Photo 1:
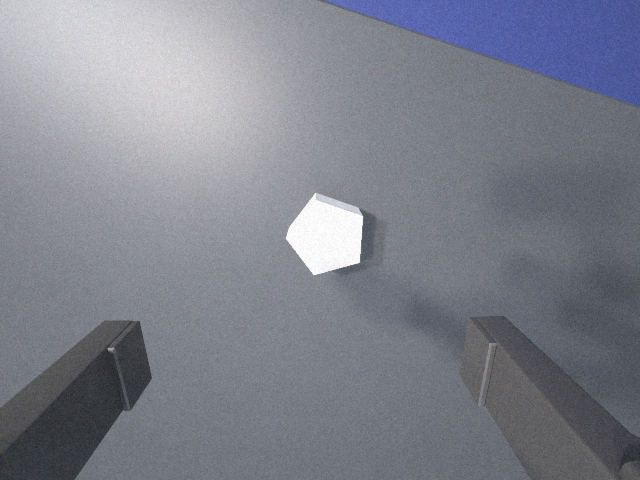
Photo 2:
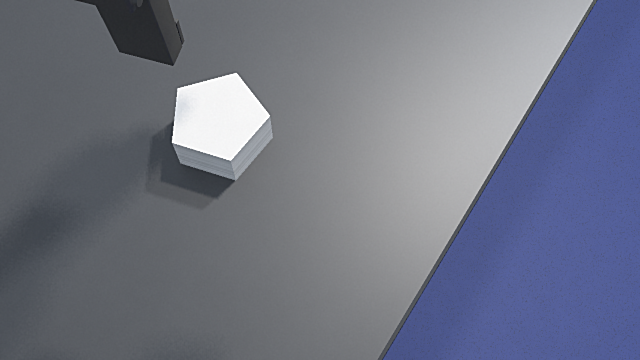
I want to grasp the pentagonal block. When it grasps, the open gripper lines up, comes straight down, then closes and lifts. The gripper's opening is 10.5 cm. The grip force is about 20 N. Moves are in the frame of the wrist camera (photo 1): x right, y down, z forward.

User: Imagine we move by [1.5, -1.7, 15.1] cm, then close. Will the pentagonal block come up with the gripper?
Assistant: Yes
